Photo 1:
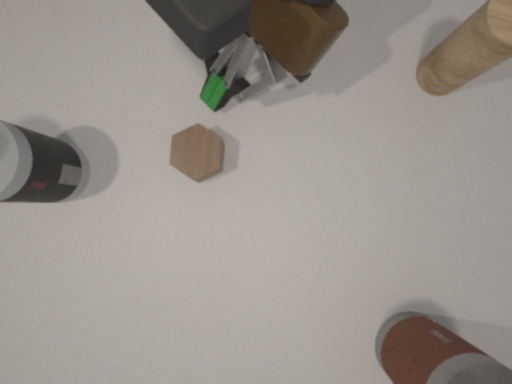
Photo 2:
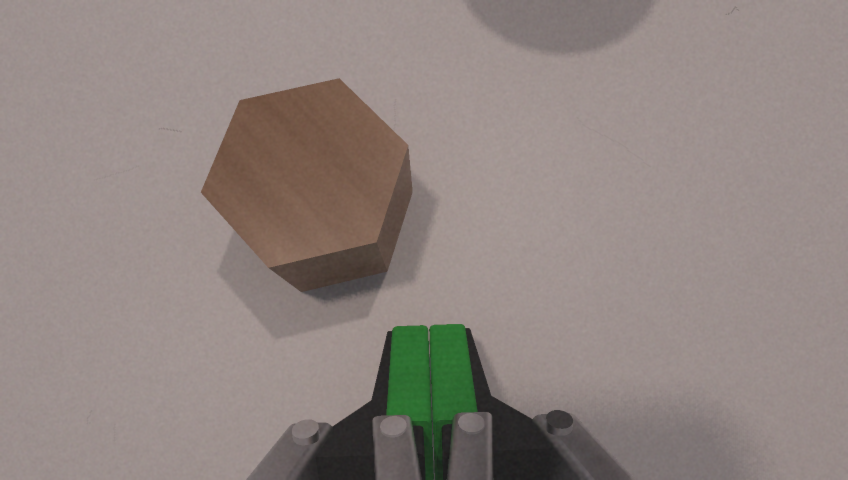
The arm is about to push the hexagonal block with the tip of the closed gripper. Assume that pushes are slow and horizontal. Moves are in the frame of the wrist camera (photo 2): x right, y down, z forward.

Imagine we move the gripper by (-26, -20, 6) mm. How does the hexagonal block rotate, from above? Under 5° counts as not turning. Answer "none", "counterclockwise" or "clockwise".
clockwise

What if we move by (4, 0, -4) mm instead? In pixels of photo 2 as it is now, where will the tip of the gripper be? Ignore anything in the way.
(449, 356)

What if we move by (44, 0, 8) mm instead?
(604, 346)
